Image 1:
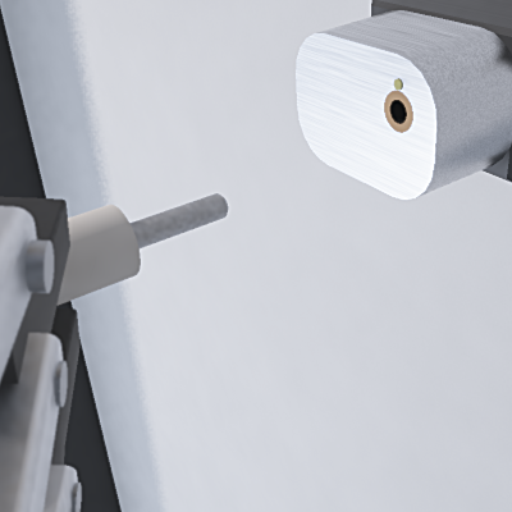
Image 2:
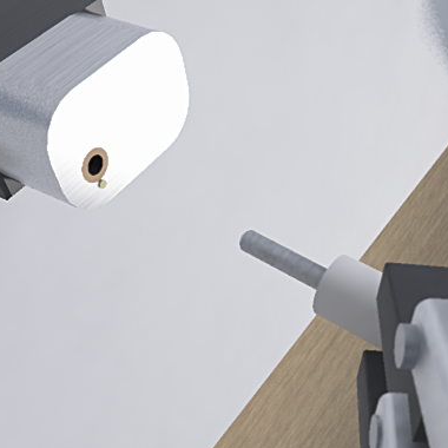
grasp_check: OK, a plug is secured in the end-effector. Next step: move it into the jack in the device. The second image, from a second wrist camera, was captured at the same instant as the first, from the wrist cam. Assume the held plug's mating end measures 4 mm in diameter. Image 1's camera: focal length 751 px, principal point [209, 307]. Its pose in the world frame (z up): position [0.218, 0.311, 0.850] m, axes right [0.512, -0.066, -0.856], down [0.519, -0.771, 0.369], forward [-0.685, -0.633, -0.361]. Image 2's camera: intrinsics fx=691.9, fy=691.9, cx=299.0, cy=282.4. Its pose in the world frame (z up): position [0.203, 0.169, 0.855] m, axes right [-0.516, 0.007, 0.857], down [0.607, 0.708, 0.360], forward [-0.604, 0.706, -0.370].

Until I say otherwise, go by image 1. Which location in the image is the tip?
[223, 204]
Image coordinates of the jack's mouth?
[398, 111]
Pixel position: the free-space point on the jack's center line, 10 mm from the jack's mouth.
[354, 127]
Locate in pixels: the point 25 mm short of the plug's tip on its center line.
[77, 256]
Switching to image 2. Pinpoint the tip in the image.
[244, 238]
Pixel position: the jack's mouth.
[95, 165]
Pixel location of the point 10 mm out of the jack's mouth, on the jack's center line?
[133, 180]
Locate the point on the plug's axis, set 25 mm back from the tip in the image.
[367, 303]
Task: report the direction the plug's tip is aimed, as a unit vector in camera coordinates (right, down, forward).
[-0.82, -0.44, 0.36]
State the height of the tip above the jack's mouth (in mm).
39.9 mm
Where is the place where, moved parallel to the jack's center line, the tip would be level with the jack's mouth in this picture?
[75, 170]
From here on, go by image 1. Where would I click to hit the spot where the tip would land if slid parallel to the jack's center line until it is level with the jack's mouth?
[417, 131]
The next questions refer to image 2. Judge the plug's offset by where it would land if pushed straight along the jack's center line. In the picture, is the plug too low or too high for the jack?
It's too low in the picture.
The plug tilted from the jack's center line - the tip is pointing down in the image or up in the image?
Up
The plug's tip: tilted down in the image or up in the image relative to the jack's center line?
Up
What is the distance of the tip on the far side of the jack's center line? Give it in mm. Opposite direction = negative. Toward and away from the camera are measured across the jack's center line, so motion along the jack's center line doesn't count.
-4.8
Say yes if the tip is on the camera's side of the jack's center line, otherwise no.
Yes
